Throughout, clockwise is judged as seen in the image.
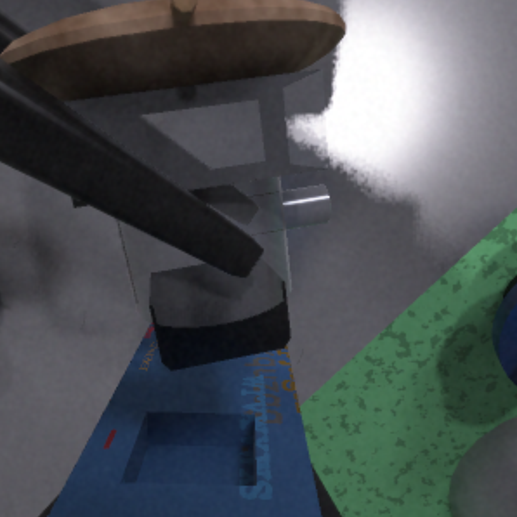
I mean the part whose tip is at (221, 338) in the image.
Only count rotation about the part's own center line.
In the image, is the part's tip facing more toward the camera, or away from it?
away
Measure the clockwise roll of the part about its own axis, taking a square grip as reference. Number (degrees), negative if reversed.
-10
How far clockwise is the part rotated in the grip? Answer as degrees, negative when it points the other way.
-10
